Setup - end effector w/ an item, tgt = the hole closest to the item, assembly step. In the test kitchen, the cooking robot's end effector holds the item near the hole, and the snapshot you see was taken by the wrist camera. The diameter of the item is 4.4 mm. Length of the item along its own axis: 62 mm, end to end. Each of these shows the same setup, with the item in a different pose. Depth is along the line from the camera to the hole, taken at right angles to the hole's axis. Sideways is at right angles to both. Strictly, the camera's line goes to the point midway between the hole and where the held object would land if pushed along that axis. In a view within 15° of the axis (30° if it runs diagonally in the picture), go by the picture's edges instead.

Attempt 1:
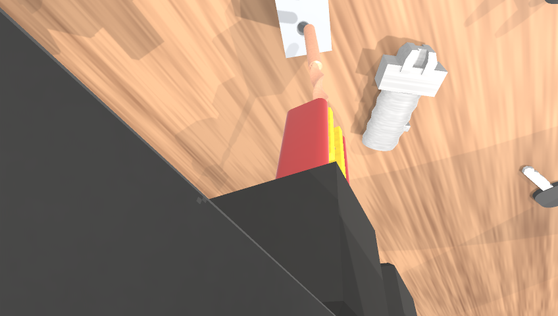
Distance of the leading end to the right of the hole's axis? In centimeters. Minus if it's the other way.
0.3

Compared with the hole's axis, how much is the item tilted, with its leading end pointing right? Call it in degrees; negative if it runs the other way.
-7

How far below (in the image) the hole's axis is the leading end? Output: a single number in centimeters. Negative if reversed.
-0.2

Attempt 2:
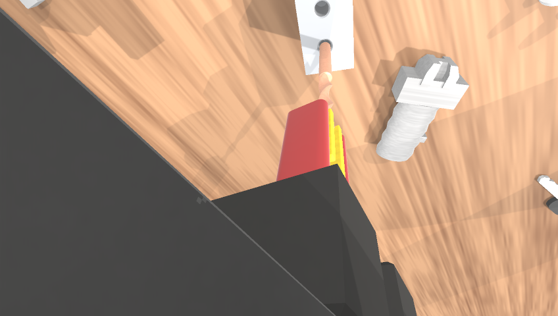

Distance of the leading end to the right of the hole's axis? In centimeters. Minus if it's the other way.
0.0

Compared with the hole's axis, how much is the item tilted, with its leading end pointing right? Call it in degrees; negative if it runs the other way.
0

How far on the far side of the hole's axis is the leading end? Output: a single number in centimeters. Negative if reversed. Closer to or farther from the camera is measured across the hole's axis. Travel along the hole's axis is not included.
0.0

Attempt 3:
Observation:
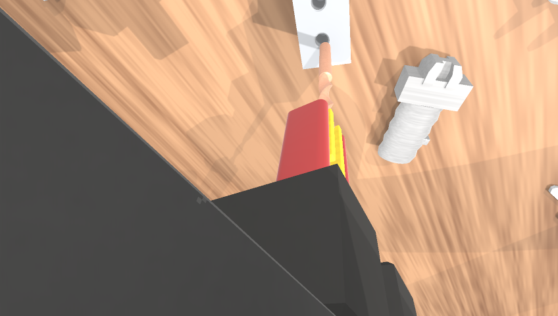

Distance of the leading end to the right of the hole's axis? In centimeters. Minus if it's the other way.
0.2

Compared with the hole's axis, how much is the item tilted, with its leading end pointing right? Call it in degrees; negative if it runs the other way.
-4

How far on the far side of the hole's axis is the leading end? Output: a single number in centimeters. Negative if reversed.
0.2

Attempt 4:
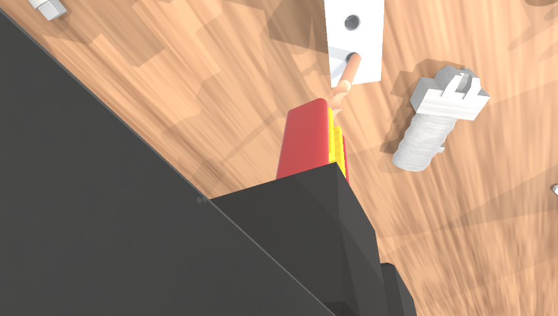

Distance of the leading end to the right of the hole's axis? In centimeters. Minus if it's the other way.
0.1

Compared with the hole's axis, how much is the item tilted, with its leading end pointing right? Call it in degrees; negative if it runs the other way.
12

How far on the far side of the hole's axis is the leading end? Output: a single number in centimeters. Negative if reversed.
0.0

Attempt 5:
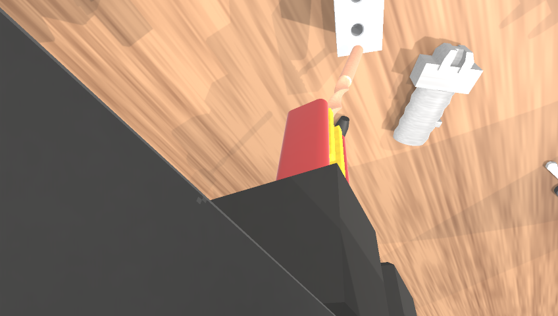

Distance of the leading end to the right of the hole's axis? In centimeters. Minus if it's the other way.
-0.2

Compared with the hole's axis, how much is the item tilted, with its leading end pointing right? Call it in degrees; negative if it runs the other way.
13

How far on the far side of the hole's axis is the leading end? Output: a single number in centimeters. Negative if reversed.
0.0
